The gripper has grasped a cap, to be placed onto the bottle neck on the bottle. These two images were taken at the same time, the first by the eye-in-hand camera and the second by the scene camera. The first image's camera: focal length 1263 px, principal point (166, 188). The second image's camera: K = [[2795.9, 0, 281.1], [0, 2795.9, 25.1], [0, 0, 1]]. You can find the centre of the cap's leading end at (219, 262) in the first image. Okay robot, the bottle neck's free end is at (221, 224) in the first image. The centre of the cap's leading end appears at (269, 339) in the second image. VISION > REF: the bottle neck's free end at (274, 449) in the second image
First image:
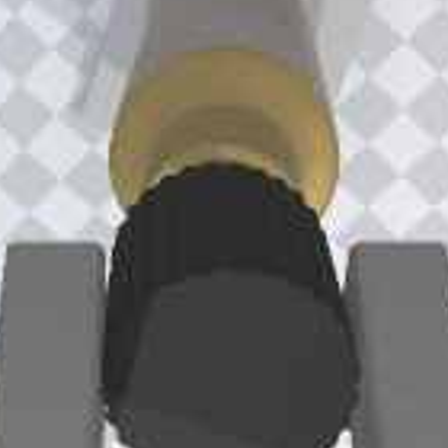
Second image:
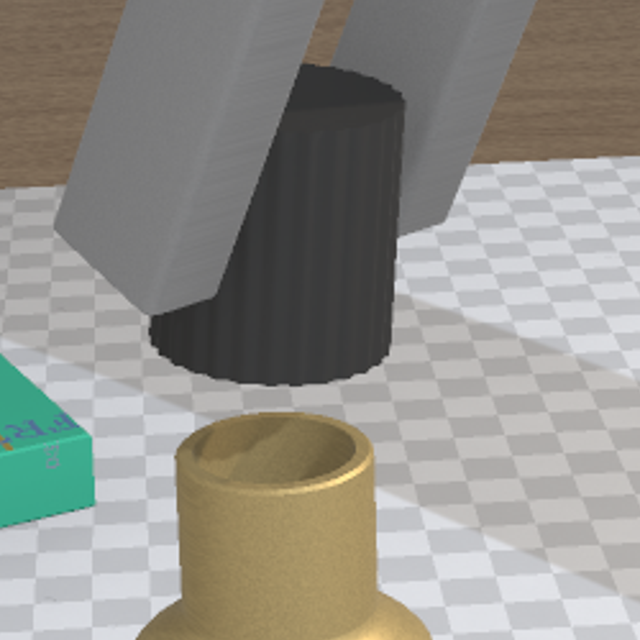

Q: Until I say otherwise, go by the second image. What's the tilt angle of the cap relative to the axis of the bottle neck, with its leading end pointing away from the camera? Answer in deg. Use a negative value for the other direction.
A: 0
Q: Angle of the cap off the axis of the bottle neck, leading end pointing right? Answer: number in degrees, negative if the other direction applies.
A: -5
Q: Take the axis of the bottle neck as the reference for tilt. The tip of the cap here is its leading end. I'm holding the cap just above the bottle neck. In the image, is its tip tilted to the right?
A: No
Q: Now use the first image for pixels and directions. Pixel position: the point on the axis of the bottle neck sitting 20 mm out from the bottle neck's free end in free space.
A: (218, 282)
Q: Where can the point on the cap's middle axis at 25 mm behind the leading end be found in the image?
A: (228, 362)
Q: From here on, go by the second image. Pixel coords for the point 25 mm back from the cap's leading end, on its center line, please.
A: (279, 136)
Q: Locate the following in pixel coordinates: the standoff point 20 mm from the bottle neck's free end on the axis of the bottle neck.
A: (268, 290)
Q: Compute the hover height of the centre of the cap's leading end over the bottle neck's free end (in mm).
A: 13.9 mm
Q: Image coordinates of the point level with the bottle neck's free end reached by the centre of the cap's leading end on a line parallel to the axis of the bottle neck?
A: (274, 449)
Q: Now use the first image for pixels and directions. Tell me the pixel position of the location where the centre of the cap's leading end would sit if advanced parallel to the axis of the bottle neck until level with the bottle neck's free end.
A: (221, 223)
